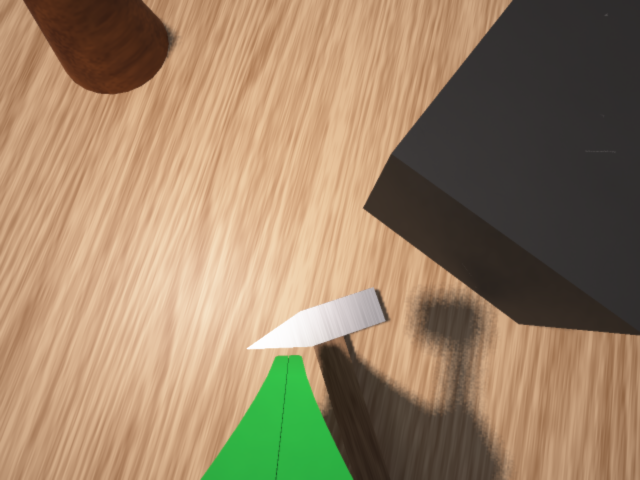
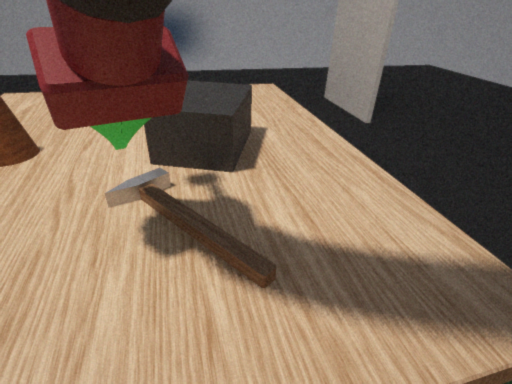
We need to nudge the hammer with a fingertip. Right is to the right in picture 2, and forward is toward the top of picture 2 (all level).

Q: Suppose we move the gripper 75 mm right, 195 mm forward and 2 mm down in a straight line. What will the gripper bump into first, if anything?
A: The box
